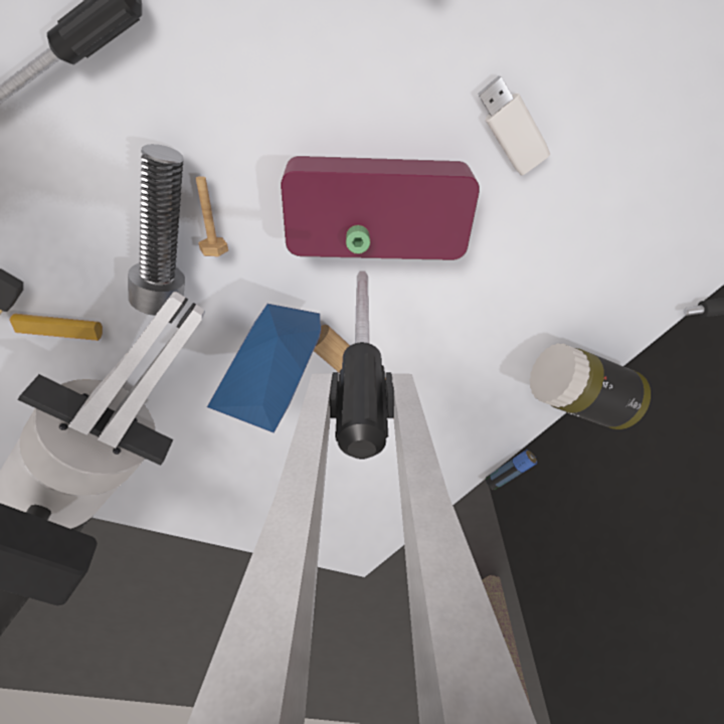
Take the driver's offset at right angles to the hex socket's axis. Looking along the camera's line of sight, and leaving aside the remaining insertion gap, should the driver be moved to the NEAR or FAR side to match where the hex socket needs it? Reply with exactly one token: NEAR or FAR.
FAR
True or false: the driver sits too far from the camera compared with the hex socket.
False
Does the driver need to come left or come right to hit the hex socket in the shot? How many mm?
Left, 2 mm
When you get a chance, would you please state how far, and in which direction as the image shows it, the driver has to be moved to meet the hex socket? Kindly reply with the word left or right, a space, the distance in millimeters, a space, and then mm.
left 2 mm
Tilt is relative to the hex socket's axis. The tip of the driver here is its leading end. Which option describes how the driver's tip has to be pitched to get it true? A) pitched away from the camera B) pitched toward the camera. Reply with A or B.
B
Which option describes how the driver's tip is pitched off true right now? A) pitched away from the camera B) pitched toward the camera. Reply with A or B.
A
